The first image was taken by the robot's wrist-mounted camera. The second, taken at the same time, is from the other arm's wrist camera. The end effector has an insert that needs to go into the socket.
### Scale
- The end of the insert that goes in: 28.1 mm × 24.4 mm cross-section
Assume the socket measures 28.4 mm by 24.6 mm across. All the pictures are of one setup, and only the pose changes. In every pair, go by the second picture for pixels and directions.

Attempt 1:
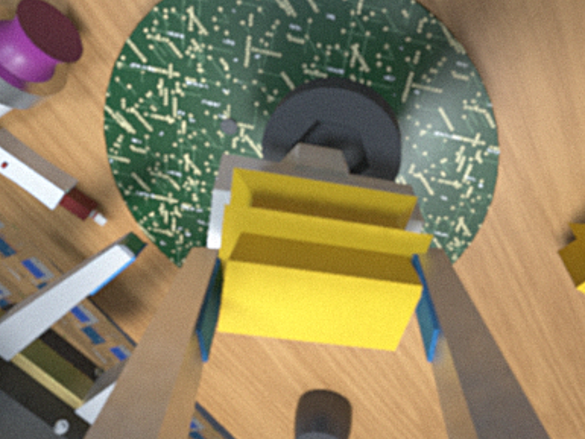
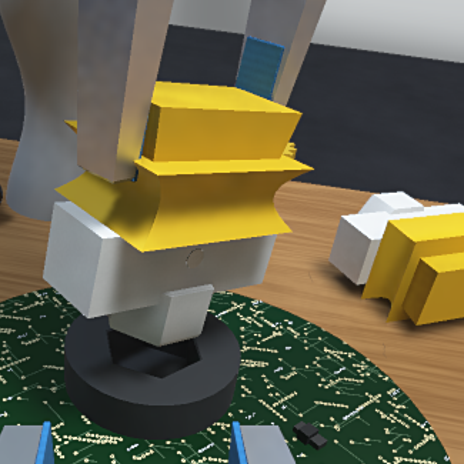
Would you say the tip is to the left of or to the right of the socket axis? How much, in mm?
1.4 mm left
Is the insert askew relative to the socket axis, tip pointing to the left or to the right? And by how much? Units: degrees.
6.6° left
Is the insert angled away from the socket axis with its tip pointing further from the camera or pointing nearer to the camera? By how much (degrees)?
6.5° nearer
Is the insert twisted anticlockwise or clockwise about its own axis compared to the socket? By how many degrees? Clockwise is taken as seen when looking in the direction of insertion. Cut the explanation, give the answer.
1.4° clockwise
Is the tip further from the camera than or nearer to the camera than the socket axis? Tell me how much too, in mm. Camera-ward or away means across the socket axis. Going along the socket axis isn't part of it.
4.8 mm nearer
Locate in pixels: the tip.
(150, 319)
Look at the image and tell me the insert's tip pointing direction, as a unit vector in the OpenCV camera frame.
[-0.19, 0.83, 0.52]

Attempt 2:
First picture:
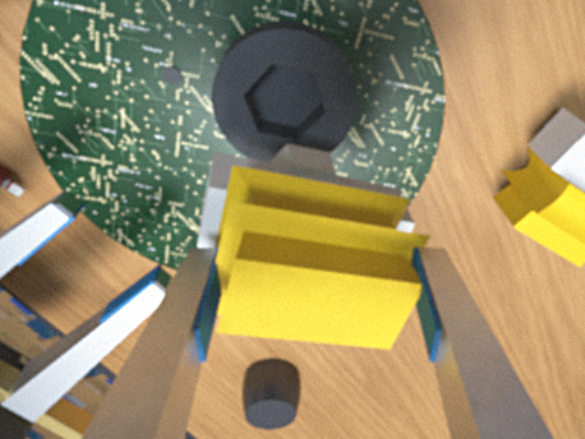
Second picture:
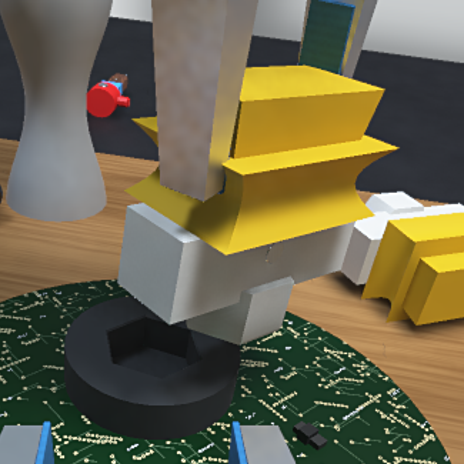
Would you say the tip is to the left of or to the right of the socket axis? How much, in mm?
18.6 mm right
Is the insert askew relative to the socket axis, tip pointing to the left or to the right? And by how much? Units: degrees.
1.7° left
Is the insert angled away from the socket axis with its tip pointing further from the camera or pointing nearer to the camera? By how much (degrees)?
3.4° nearer
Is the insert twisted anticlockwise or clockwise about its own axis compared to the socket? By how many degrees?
2.1° clockwise
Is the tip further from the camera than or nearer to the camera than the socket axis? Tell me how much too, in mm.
6.0 mm nearer
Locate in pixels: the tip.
(227, 315)
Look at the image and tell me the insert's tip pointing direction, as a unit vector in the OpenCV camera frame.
[-0.11, 0.82, 0.57]

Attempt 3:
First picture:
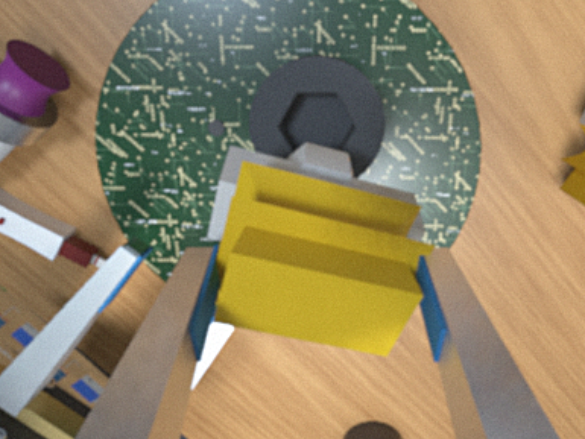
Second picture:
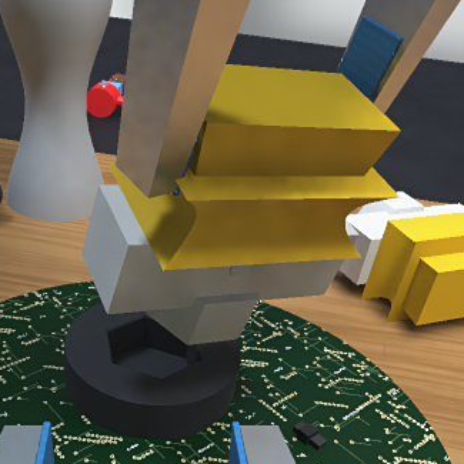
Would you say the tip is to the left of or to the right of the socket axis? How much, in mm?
9.5 mm right
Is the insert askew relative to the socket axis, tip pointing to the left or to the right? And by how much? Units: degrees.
10.5° left
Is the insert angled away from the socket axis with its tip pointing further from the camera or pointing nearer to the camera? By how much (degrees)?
8.1° further
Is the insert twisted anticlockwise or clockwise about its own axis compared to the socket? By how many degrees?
16.6° clockwise
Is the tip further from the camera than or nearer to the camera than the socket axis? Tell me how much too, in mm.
8.7 mm nearer
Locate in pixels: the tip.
(193, 308)
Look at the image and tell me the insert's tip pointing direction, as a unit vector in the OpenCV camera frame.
[-0.23, 0.66, 0.71]
